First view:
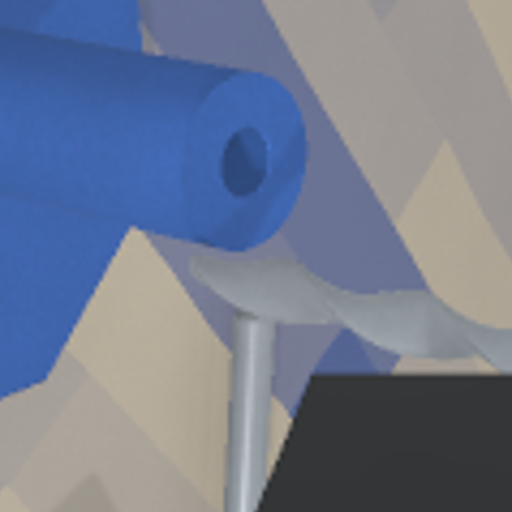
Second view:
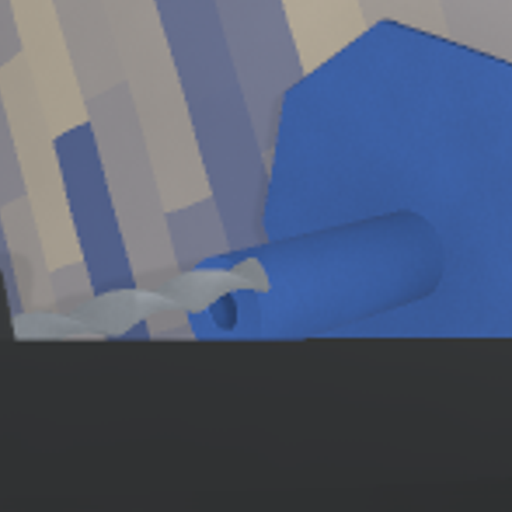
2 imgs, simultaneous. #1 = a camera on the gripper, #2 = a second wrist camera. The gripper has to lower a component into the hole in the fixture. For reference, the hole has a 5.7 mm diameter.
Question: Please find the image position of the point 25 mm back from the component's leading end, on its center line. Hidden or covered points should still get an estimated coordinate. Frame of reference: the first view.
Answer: (460, 334)
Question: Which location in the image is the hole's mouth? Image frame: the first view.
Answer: (247, 162)
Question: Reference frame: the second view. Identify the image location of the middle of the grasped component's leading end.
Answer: (259, 274)
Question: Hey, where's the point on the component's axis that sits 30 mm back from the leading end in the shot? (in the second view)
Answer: (80, 322)
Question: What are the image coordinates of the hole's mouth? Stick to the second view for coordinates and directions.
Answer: (222, 310)
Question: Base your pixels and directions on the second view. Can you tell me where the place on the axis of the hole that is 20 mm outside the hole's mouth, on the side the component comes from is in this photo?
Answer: (111, 341)
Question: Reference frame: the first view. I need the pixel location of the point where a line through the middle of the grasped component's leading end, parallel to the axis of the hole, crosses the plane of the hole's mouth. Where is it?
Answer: (207, 271)
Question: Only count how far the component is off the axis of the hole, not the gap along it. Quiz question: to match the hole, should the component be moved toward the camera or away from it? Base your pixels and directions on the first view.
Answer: Away from it
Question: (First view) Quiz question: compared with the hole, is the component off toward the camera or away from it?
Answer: Toward it
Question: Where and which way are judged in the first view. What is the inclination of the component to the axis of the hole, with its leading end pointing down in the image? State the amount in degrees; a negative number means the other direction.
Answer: 0
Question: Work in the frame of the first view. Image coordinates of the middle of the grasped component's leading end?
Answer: (208, 271)
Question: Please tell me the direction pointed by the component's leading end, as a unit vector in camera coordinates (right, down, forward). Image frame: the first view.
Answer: [-0.88, -0.21, 0.42]
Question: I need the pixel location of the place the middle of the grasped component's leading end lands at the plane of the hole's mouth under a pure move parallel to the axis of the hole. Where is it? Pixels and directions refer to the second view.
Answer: (259, 274)
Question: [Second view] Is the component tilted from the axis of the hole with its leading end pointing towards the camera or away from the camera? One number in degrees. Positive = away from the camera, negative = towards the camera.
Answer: 0
